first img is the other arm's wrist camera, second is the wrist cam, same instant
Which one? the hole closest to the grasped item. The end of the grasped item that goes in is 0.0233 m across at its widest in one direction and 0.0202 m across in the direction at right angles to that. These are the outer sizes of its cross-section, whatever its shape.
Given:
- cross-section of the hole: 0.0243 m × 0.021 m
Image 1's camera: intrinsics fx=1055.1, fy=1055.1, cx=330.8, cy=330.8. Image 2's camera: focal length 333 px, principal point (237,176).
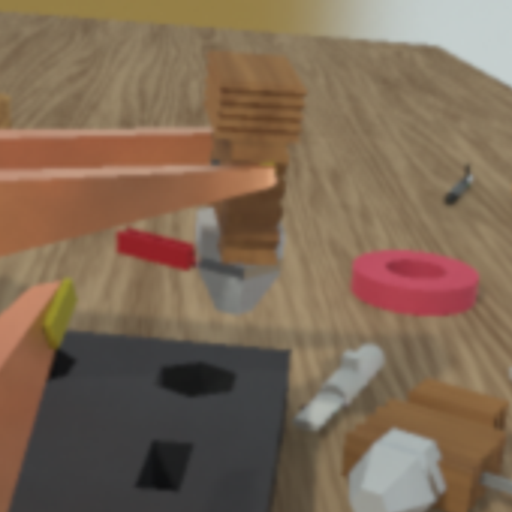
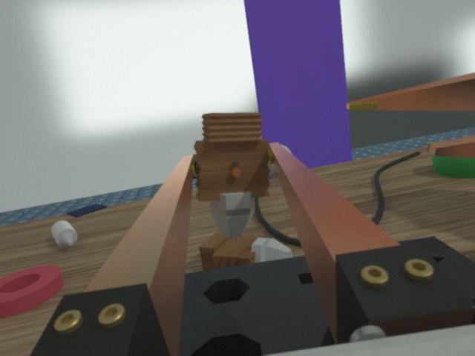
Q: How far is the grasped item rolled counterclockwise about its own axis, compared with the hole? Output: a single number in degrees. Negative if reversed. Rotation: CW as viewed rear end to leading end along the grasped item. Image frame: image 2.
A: 14
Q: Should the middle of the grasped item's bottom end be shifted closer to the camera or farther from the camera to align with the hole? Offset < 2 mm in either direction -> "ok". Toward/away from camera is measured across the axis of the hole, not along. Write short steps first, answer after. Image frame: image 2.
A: Image 2: leading end at (233,234), hole at (226,290)
Image 1: leading end at (232,305), hole at (195,379)
Let g be the gap along the axis, d the offset away from image 2's camera, and s the offset to the right in image 2
s ≈ 8.1 mm
In image 2 it looks 25.8 mm out along the axis: 0.86 g + 0.51 d - 0.01 s = 25.8
In image 1 it looks 8.5 mm across the axis (right is positive): 1.0 d - 0.05 s = 8.5
Solving: g = 24.8 mm, d = 8.9 mm
=> Closer
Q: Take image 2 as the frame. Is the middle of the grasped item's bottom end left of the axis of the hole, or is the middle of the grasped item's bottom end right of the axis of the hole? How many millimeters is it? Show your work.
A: Leading end at (233,234), hole at (226,290)
Gap along the axis ≈ 24.8 mm
Pushed straight in, it lands at (240,278)
Its miss has a component of 15.8 px right
Scale that way ≈ 1.94 px/mm
Offset = 15.8 / 1.94 = 8.1 mm
=> Right, 8.1 mm
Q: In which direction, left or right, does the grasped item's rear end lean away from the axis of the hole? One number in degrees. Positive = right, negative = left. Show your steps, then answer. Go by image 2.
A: Leading end at (233,234)
50 mm back along its center line: (231,137)
If it were straight, that would be at (218,138)
The difference has a component of 13.4 px right
At about 2.06 px/mm, that's 13.4 / 2.06 = 6.5 mm
Its rear end leans asin(6.5 / 50) = 7° that way, so its leading end points left
=> 7
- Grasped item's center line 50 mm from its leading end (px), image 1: (251,116)
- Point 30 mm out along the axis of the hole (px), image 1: (200,273)
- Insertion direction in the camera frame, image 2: [0.15, 0.97, 0.21]
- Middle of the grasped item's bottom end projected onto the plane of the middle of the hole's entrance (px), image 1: (227,393)
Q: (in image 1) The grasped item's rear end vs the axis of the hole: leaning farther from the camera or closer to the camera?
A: Closer
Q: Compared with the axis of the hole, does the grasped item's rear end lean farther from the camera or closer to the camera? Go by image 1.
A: Closer
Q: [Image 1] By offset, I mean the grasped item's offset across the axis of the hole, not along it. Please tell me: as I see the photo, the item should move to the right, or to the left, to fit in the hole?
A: To the left
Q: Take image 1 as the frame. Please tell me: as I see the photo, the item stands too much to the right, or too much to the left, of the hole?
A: Too much to the right
